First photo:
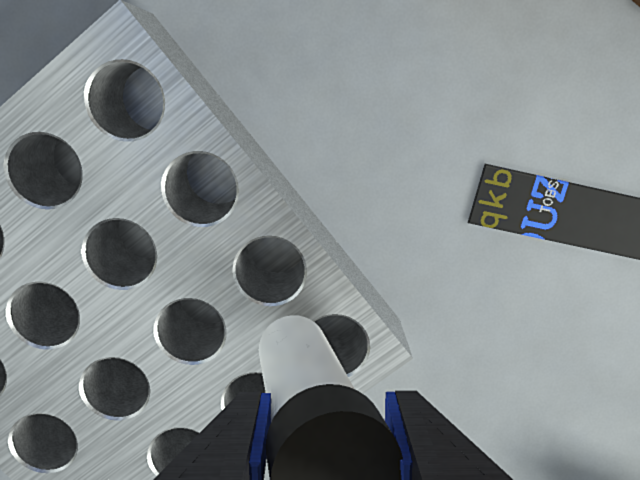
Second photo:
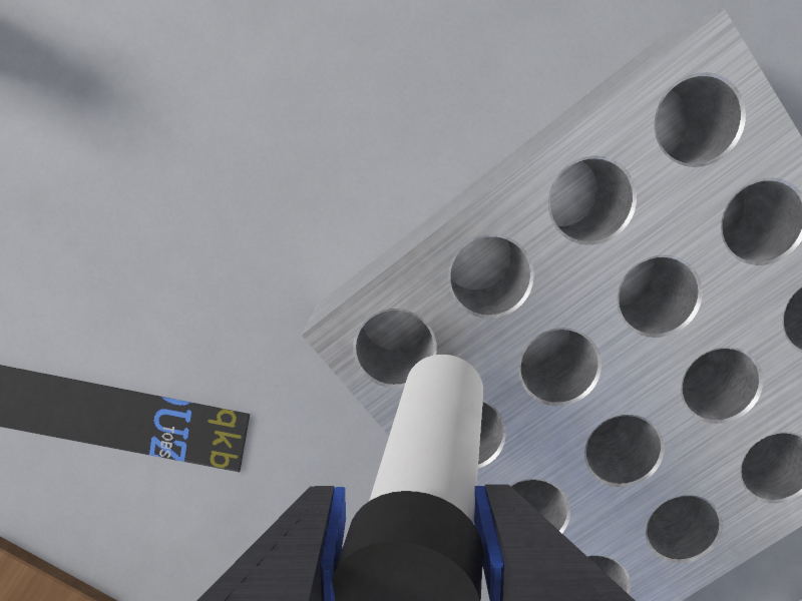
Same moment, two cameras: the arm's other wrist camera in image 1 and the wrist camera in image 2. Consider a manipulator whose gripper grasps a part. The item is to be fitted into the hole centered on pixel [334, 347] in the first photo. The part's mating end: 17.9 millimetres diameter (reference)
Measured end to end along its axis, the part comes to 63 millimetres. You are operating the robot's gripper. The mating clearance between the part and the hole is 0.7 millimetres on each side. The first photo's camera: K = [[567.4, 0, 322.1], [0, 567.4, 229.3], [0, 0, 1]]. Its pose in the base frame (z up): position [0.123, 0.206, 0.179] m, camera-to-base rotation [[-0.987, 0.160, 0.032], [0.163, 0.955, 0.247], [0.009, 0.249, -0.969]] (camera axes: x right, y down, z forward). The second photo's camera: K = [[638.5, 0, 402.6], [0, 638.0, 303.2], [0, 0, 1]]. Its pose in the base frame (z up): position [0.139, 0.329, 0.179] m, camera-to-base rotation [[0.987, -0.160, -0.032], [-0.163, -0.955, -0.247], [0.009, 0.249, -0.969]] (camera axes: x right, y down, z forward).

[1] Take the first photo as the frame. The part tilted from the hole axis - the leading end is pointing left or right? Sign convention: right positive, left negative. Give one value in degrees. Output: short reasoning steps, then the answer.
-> Leading end at (292, 347)
50 mm back along its center line: (324, 437)
If it were straight, that would be at (280, 471)
The difference has a component of 43.8 px right
At about 5.54 px/mm, that's 43.8 / 5.54 = 7.9 mm
Its back end leans asin(7.9 / 50) = 9° that way, so its leading end points left
Answer: -9
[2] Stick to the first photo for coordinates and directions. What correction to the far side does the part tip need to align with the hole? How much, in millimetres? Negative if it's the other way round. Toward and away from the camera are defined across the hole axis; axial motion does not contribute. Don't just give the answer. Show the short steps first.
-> The first photo: leading end at (292, 347), hole at (334, 347)
The second photo: leading end at (444, 387), hole at (394, 348)
Let g be the gap along the axis, d the offset away from the first photo's camera, and s the offset to the right in the first photo
s ≈ -11.7 mm
In the first photo it looks -0.8 mm out along the axis: 0.44 g + 0.89 d + 0.07 s = -0.8
In the second photo it looks 8.8 mm out along the axis: 0.32 g - 0.95 d = 8.8
Solving: g = 11.2 mm, d = -5.5 mm
Answer: +5.5
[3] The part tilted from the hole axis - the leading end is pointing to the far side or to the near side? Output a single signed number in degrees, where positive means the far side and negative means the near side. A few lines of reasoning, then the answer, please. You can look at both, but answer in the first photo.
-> Leading end at (292, 347)
50 mm back along its center line: (324, 437)
If it were straight, that would be at (280, 471)
The difference has a component of 30.7 px to the near side
At about 4.82 px/mm, that's 30.7 / 4.82 = 6.4 mm
Its back end leans asin(6.4 / 50) = 7° that way, so its leading end points to the far side
Answer: +7
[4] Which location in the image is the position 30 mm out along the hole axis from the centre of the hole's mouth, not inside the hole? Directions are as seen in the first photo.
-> (338, 404)
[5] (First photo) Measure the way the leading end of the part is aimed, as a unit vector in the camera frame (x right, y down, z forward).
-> [-0.17, -0.12, 0.98]
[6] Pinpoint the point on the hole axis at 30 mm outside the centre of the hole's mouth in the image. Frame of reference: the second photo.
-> (394, 396)
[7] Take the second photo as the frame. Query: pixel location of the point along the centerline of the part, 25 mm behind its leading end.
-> (433, 449)
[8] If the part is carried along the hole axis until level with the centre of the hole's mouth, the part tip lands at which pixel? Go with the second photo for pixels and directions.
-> (441, 370)
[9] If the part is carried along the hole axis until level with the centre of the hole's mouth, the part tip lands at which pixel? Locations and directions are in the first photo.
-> (293, 329)
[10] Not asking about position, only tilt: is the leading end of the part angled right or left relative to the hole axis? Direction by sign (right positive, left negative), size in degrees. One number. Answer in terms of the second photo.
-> +10
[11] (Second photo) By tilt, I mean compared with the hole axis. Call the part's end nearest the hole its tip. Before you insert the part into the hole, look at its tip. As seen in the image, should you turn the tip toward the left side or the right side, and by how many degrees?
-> The left side, 10 degrees
